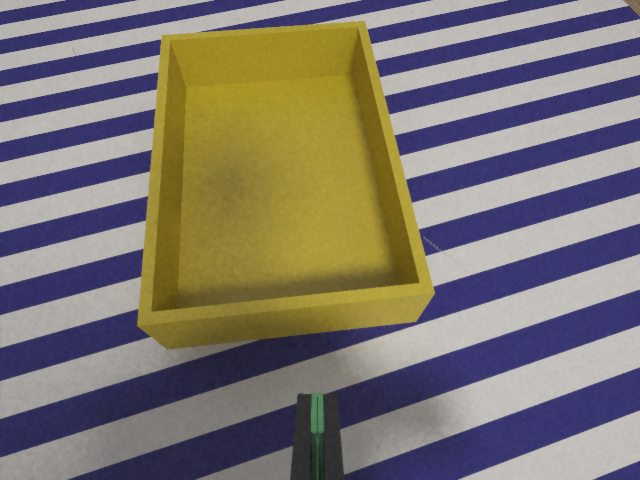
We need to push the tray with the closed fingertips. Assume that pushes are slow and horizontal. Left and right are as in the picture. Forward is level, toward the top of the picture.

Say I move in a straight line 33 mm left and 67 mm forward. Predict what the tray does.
It slides, and turns clockwise by about 15° (seen from above).

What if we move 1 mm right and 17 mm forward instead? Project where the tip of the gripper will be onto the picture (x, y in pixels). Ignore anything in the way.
[321, 360]

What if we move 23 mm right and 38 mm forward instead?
[386, 299]

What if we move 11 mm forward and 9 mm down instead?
[317, 387]

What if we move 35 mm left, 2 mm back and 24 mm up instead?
[175, 417]

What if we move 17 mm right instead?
[374, 419]

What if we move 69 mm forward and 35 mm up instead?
[318, 159]
